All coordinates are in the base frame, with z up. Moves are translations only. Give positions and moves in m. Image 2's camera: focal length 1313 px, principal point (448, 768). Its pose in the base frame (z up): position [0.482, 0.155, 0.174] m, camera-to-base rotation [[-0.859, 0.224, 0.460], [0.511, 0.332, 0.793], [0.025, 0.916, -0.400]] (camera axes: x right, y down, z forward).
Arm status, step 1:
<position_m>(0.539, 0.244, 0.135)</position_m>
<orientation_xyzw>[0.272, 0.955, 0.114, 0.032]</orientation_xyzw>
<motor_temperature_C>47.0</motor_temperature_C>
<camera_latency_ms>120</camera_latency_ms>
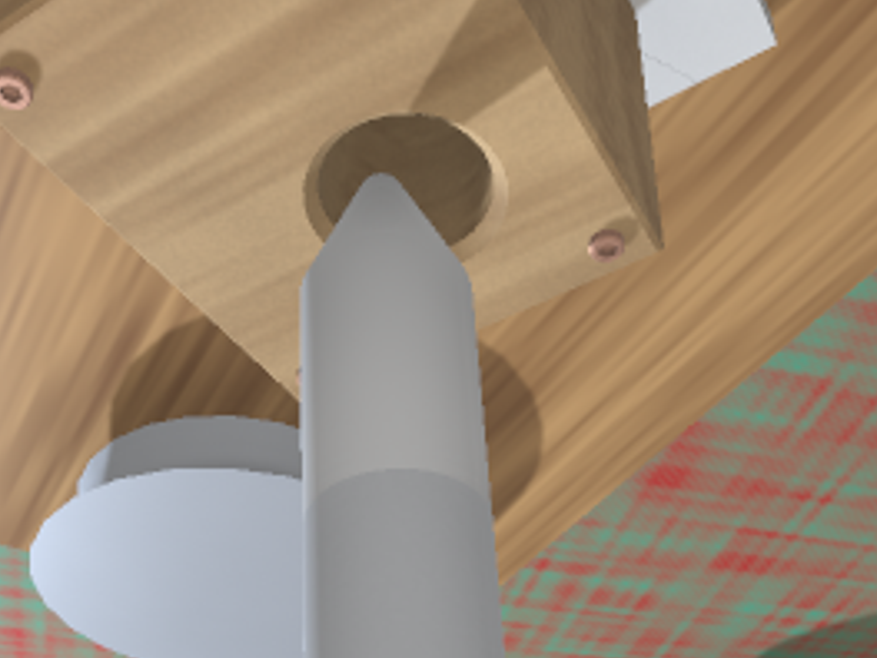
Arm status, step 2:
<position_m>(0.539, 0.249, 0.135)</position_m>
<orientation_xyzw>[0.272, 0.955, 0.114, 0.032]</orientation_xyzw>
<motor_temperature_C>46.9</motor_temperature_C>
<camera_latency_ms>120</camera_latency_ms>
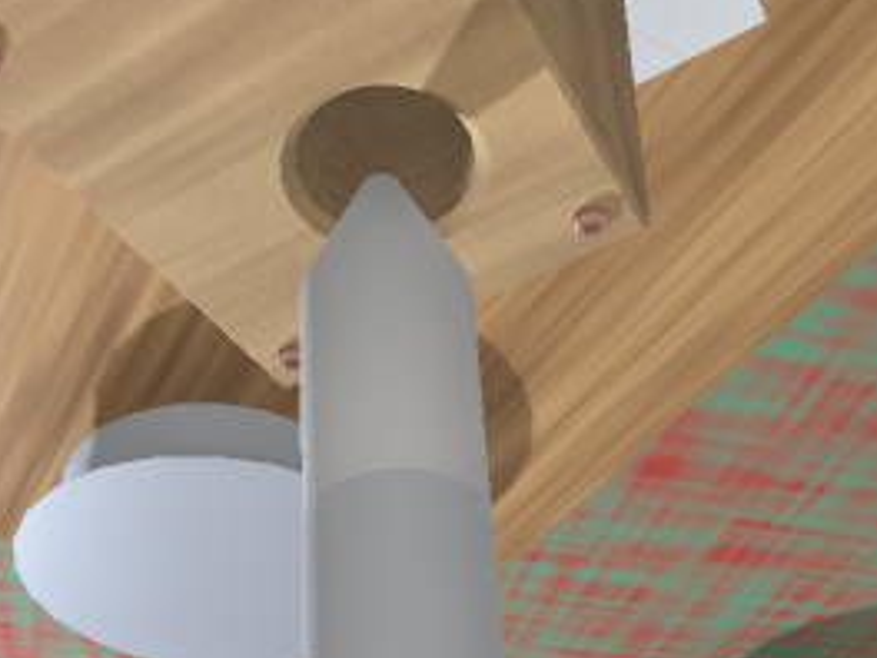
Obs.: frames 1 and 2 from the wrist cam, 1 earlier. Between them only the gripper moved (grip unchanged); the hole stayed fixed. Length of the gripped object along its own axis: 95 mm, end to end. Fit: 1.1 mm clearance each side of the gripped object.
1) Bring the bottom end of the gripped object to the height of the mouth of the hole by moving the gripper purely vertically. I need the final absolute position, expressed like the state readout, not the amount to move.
(0.539, 0.249, 0.132)
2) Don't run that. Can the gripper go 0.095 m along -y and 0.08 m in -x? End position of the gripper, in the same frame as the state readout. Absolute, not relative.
(0.459, 0.154, 0.135)
